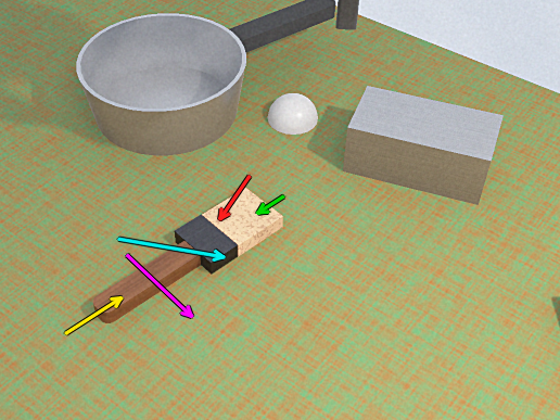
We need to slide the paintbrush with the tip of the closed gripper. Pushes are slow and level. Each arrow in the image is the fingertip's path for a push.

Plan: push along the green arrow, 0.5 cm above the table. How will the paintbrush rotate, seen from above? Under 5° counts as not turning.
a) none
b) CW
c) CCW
a
